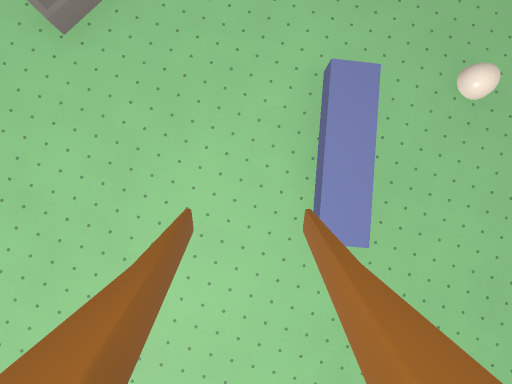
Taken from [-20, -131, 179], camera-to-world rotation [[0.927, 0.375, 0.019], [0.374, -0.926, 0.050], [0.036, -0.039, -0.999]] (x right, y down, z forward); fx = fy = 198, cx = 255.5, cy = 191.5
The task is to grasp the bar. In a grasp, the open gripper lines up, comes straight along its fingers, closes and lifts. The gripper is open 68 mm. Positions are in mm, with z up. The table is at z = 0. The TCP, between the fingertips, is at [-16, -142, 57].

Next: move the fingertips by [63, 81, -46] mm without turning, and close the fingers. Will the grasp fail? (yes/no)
no

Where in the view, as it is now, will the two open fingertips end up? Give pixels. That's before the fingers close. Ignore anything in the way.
[311, 154] and [388, 154]

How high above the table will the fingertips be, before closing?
11 mm

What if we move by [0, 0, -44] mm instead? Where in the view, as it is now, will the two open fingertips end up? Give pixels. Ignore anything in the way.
[207, 214] and [289, 214]

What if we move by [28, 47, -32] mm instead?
[261, 173] and [347, 174]

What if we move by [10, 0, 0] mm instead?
[207, 225] and [318, 225]

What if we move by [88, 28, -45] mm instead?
[316, 222] and [395, 222]

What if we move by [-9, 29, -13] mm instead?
[202, 172] and [302, 172]

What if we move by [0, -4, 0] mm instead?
[189, 226] and [301, 226]

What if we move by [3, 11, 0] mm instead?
[204, 205] and [314, 205]
